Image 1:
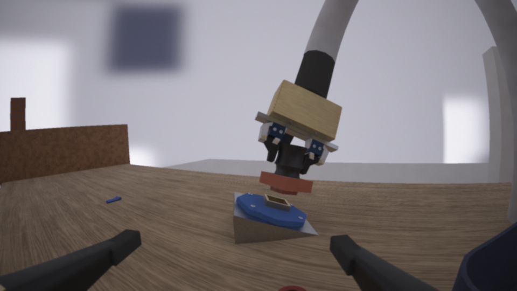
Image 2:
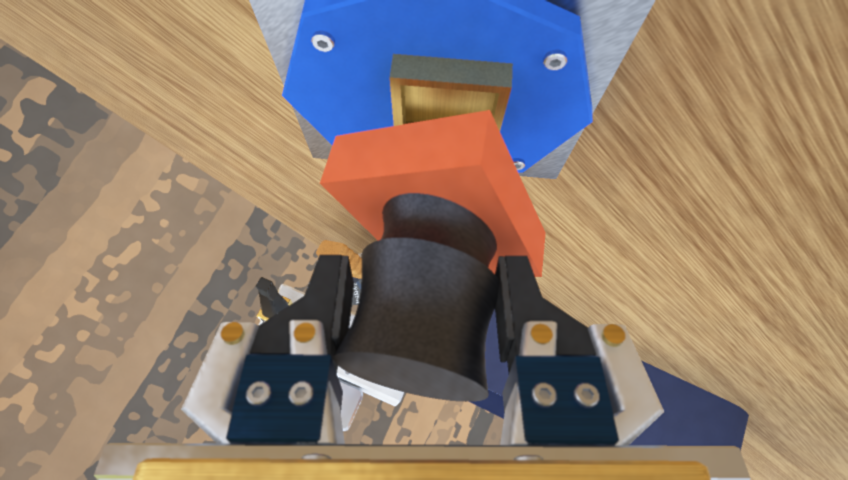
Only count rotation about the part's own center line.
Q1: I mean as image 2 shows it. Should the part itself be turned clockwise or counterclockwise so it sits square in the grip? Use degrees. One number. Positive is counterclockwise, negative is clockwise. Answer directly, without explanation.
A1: -25.2
